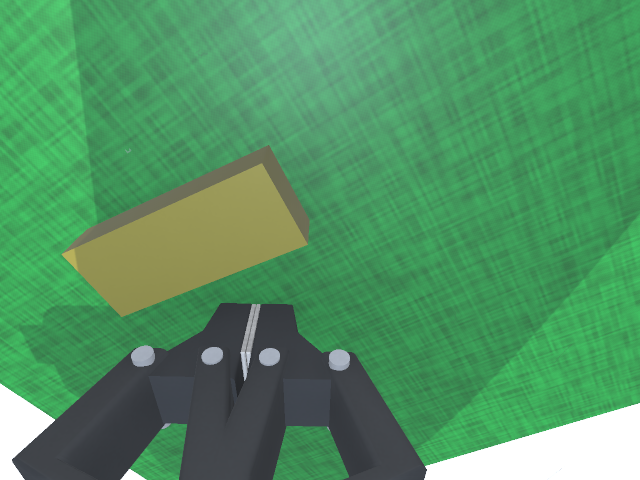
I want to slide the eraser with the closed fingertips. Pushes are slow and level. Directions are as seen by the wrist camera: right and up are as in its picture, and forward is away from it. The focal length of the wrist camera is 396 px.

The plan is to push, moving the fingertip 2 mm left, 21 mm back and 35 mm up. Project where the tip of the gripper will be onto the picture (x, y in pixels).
(235, 191)

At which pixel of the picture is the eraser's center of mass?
(190, 236)

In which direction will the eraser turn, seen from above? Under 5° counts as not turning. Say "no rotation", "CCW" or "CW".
CCW

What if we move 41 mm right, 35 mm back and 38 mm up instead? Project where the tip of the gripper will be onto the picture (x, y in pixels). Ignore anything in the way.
(450, 163)
